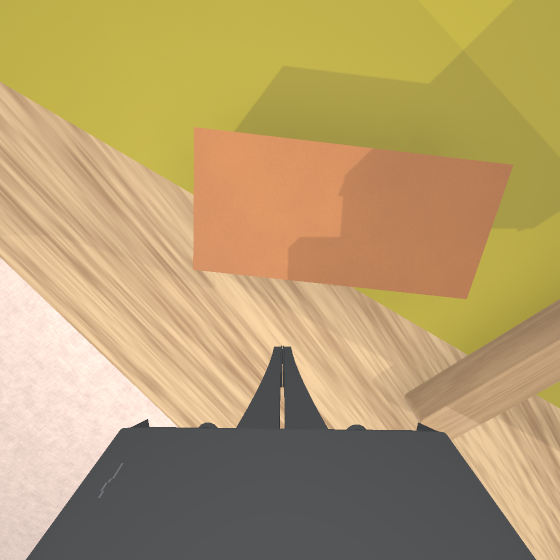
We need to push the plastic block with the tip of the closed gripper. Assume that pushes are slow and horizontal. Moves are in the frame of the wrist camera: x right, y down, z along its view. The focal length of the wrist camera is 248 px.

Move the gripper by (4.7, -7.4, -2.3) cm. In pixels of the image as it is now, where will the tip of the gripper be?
(402, 182)

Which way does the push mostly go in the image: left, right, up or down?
up

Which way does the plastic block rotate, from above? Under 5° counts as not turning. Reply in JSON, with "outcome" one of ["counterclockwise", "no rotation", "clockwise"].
{"outcome": "counterclockwise"}
